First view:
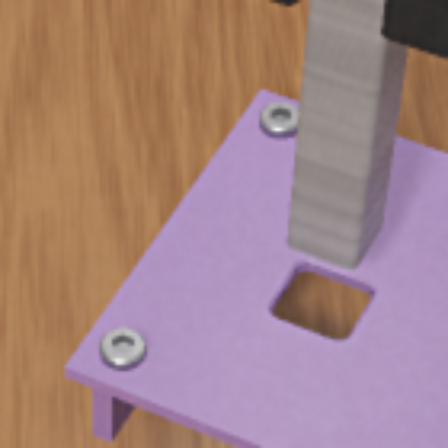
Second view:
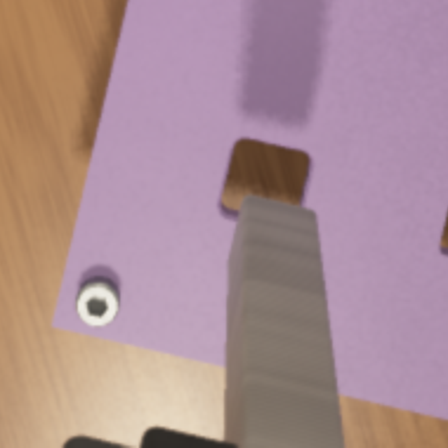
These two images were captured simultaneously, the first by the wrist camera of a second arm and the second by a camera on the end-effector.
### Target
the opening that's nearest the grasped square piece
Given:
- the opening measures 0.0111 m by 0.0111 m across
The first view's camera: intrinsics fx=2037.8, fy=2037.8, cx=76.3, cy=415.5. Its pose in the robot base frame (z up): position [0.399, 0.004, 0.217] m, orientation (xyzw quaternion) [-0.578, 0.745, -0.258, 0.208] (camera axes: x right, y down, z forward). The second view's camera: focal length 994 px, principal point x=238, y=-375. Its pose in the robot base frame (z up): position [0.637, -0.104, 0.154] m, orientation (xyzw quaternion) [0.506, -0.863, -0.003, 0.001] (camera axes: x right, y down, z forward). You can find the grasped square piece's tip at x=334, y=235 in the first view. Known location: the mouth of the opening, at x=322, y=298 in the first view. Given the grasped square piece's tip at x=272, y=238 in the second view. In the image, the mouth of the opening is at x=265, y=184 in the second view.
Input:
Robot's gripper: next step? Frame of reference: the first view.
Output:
Move the grasped square piece 0.5 mm left. Then push it straight in.
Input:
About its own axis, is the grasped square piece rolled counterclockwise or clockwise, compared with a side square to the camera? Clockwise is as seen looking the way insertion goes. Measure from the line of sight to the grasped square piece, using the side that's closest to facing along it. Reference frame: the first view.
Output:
Clockwise
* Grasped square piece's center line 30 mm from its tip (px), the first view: x=356, y=55
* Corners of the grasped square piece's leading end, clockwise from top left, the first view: x=315, y=198, x=385, y=223, x=354, y=273, x=283, y=247
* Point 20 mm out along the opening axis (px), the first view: x=336, y=190
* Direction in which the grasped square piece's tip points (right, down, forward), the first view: [0.02, 0.63, 0.78]
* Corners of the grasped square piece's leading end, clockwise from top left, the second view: x=243, y=192, x=318, y=210, x=300, y=284, x=226, y=266
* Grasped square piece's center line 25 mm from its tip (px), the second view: x=279, y=391
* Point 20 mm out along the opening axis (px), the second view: x=270, y=280
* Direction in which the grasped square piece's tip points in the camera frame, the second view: [0.00, -0.01, 1.00]
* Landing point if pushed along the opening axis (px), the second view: x=269, y=184
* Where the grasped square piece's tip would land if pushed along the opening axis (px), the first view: x=326, y=299
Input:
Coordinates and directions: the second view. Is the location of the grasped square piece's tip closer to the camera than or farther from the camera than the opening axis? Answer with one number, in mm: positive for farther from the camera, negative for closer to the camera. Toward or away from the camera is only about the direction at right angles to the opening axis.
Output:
-0.1
